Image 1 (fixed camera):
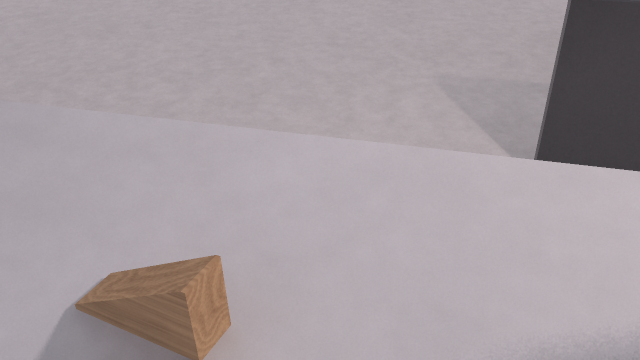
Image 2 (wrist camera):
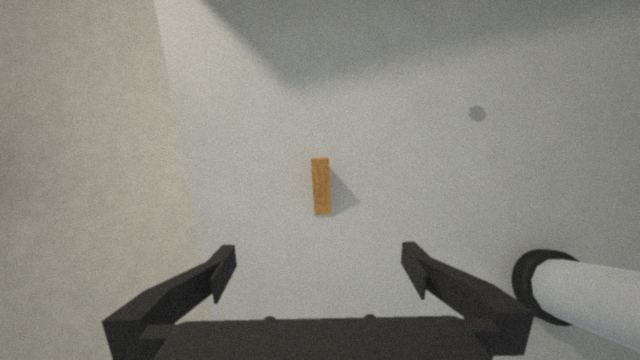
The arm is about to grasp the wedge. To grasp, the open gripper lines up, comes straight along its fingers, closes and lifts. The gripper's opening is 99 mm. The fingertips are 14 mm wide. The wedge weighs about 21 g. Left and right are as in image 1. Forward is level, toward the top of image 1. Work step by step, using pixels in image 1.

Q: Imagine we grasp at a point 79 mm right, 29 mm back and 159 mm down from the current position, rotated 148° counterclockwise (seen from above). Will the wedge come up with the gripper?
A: Open fingertips: (79, 295) and (302, 217)
Their height above the table: 31 mm
Way in: clear.
The fingers overlap it by 9 mm from their tips.
They meet a corner or a slope.
That's too steep for friction to hold.
Answer: No.
